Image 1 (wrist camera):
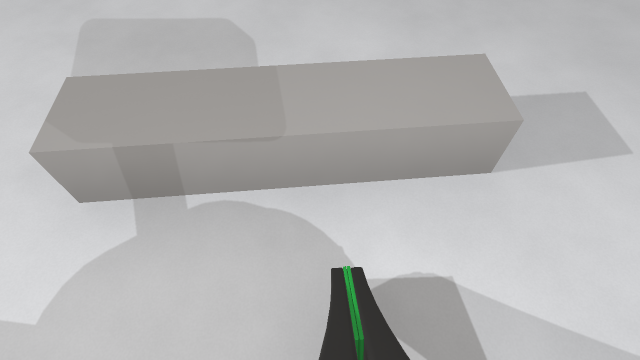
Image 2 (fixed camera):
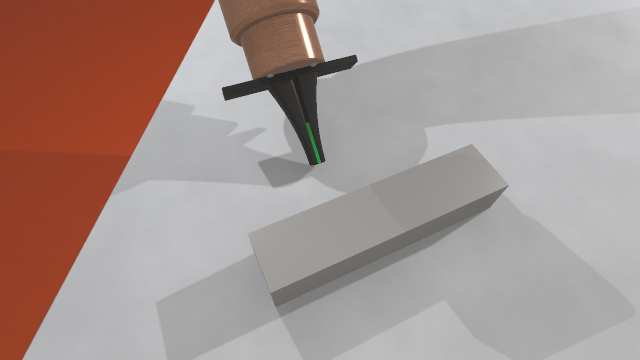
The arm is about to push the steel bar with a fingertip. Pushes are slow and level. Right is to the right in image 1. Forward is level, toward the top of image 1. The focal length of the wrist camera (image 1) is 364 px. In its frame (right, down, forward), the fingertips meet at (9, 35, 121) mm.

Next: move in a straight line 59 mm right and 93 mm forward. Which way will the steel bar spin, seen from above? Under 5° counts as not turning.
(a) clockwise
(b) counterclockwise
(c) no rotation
b
